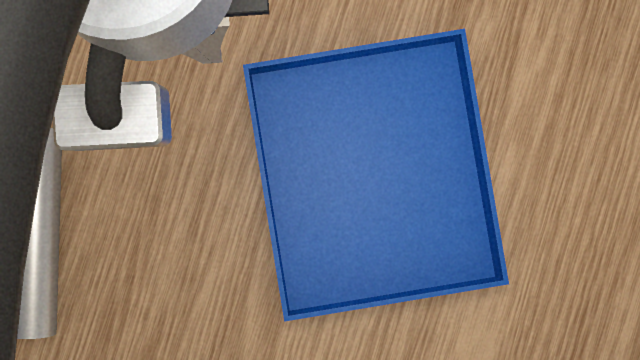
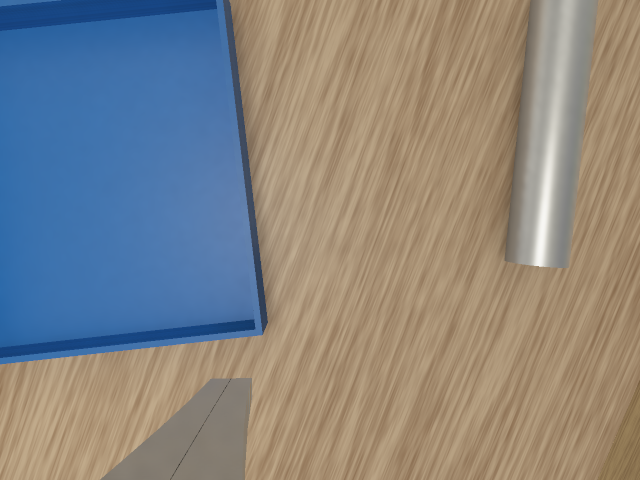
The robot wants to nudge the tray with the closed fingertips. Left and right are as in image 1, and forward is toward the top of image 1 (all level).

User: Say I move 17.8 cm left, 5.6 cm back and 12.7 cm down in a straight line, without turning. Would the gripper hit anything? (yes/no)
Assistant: yes
